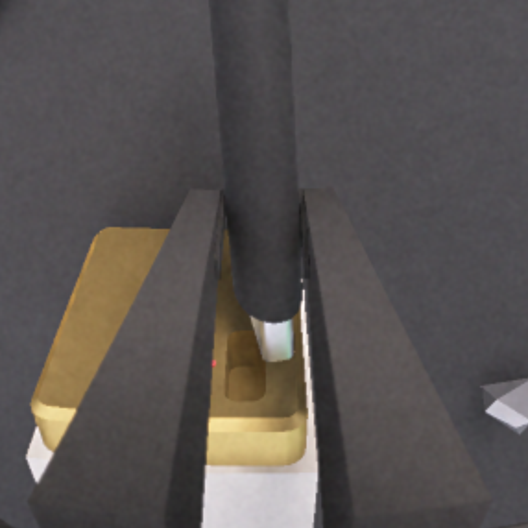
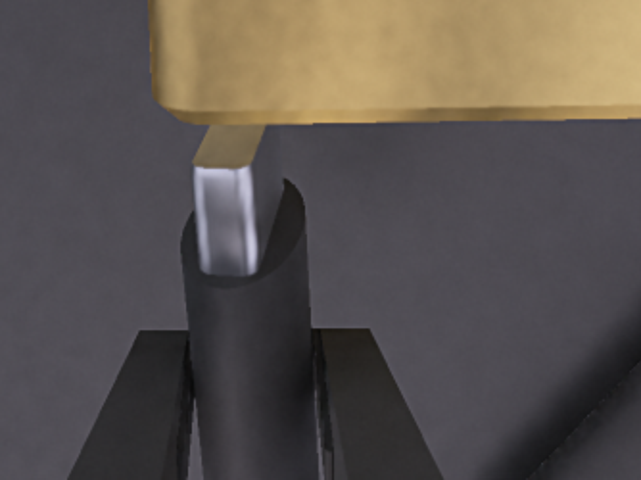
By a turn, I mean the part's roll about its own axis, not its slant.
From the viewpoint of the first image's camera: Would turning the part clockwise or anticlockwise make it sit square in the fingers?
clockwise
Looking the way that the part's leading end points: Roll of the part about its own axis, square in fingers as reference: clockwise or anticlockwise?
anticlockwise
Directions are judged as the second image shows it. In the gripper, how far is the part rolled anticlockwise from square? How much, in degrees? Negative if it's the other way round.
-11
